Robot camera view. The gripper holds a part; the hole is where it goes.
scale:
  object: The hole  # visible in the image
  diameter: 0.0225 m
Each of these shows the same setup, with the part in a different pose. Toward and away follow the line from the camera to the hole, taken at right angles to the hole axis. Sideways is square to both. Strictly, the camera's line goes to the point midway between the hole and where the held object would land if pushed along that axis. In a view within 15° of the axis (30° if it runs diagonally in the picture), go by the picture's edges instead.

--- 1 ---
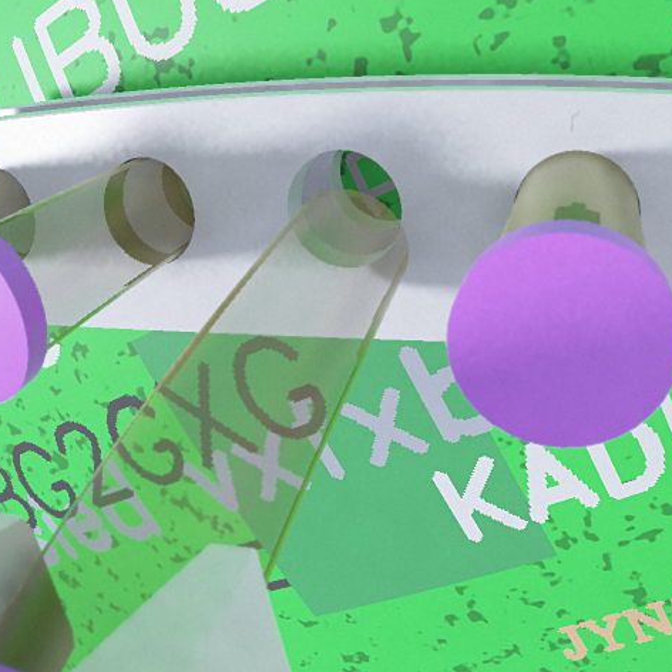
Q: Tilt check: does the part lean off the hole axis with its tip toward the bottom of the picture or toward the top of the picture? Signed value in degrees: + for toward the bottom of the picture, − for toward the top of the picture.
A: -8
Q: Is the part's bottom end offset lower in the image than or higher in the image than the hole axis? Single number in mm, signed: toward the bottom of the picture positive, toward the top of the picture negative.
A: +4.1
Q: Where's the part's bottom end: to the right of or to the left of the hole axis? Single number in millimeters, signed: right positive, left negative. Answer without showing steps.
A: +3.6
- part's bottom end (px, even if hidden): [350, 244]

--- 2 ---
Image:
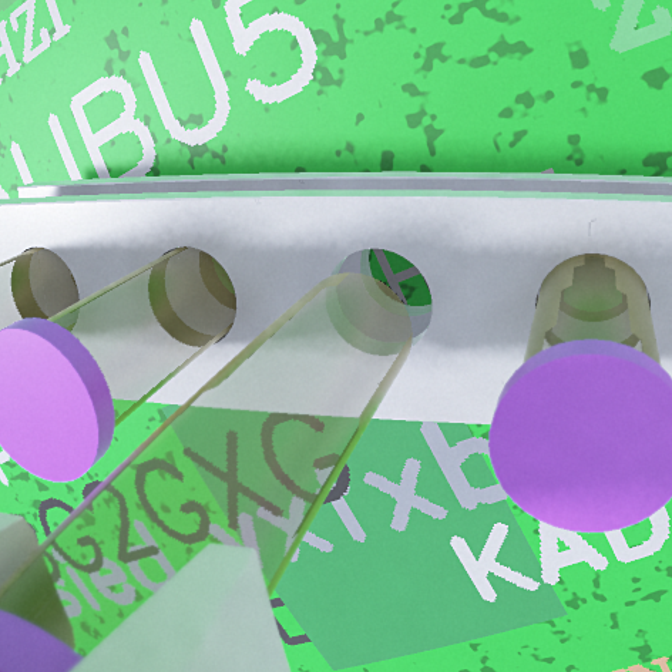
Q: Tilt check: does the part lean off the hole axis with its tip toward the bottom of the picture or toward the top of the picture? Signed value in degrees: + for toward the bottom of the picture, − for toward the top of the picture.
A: 0
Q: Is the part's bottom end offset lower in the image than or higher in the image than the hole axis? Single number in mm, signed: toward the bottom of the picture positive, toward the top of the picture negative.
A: 0.0
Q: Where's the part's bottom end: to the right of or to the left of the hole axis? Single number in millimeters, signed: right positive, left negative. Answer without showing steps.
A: 0.0
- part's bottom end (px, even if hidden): [356, 328]

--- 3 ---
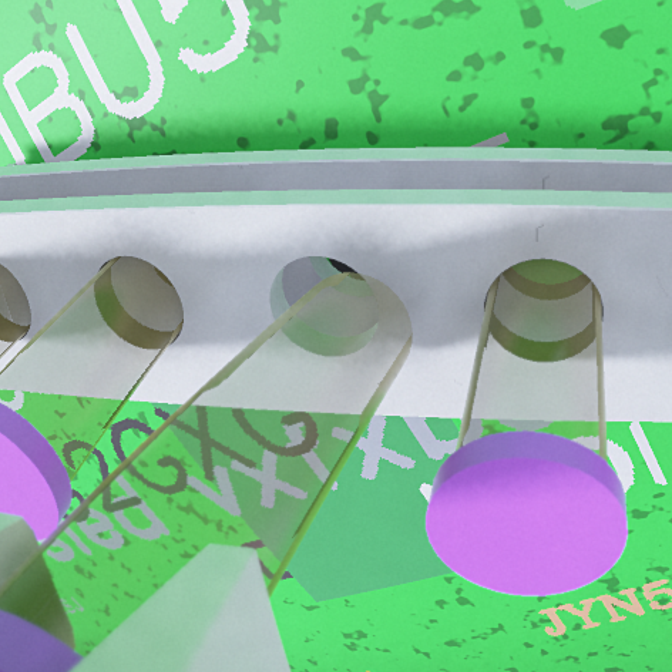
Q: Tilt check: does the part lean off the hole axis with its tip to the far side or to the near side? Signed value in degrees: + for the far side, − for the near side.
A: +9
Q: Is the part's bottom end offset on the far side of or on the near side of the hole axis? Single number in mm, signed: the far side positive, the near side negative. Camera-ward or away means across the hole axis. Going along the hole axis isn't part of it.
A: -5.4
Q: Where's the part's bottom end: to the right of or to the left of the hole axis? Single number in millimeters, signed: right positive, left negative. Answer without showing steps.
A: +7.3
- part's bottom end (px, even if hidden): [356, 328]

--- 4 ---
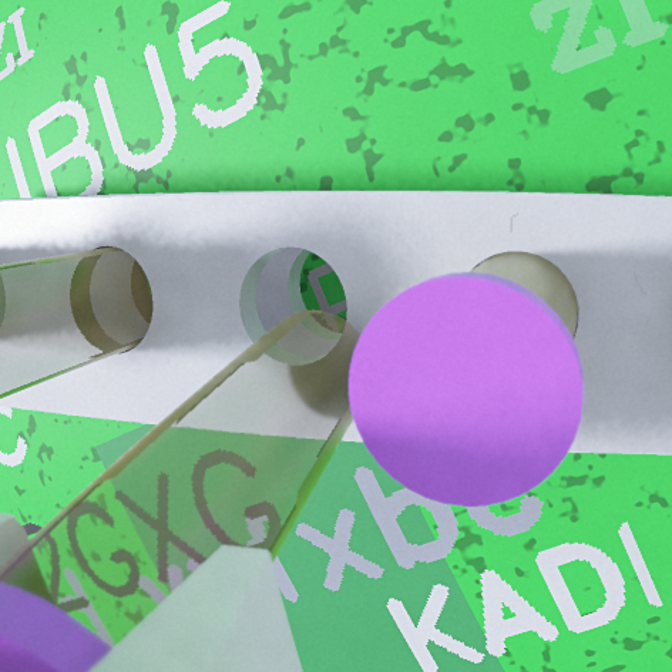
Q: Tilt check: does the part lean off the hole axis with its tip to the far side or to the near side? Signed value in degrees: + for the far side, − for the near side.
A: +3
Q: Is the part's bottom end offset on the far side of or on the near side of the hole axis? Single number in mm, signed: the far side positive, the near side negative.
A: -0.3
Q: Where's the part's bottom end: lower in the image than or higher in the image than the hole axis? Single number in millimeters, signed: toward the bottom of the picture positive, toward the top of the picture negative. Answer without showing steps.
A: +12.0
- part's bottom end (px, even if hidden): [318, 365]

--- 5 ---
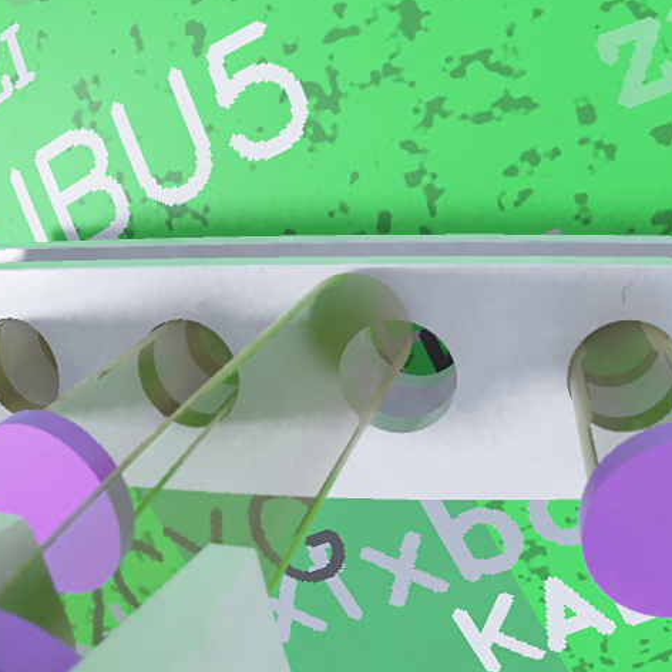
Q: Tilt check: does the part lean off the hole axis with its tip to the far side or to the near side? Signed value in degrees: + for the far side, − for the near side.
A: -6
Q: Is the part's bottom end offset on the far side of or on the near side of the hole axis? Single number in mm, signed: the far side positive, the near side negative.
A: -5.0
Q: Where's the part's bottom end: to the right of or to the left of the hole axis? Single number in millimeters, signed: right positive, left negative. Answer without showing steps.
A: -11.1
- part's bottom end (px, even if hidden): [356, 328]

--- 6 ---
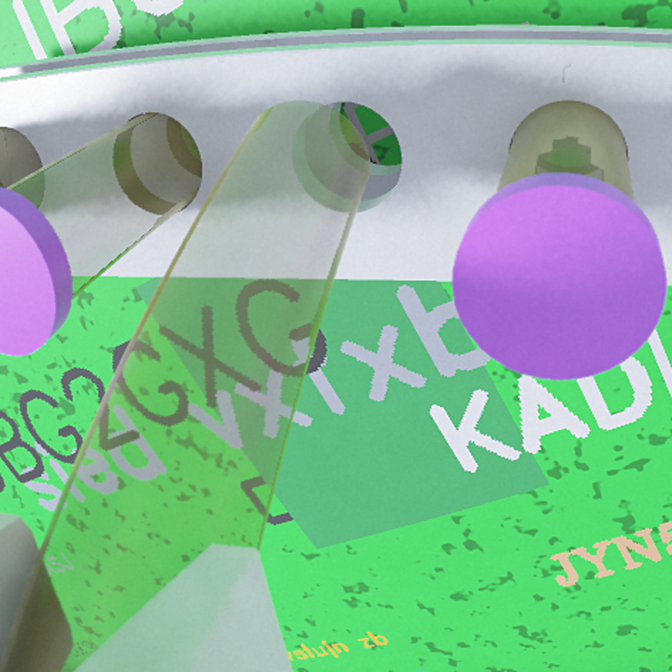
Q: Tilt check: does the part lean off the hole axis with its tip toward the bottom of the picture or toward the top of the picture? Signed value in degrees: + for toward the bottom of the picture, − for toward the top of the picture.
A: -16
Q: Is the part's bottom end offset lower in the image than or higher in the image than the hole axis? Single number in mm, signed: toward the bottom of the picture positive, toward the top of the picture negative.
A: -6.8
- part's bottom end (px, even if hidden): [308, 155]

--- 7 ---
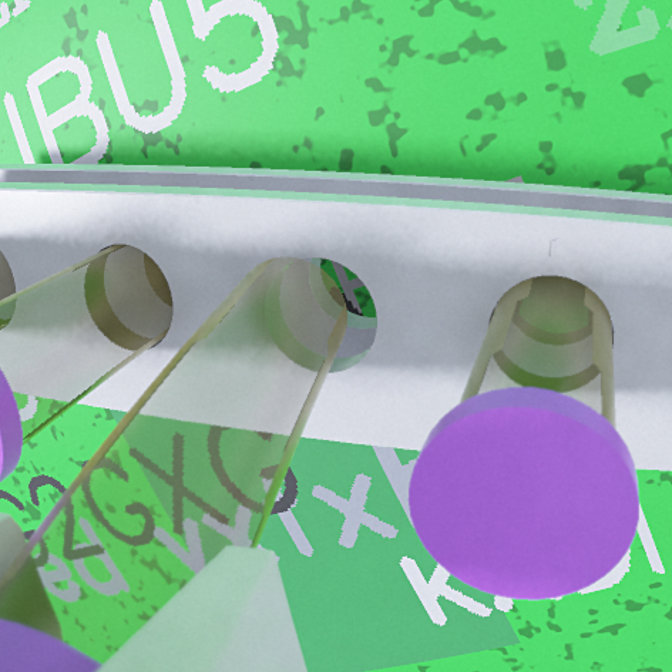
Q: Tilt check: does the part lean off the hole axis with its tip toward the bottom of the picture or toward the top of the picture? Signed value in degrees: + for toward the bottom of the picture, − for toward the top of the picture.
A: -2
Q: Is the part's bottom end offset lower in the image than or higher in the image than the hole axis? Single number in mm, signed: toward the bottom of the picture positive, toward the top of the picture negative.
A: -1.4
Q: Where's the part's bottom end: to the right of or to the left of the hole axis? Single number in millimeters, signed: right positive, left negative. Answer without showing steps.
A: -4.9
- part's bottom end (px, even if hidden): [291, 312]

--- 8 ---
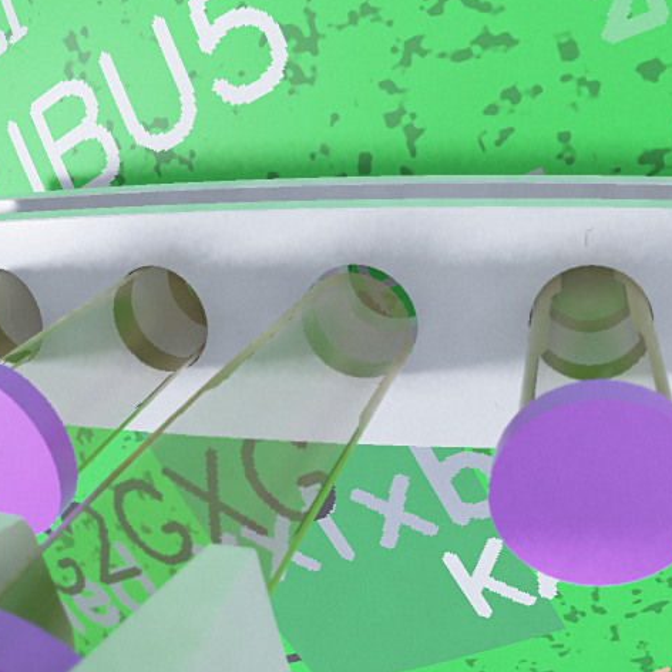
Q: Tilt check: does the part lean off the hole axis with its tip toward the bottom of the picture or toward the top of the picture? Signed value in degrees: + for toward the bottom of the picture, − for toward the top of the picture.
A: +1
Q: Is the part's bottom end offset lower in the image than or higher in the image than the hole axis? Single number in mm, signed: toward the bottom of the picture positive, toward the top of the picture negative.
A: +0.2
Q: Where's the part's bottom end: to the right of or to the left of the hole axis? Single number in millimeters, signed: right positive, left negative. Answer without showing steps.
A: +0.2
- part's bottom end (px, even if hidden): [356, 328]
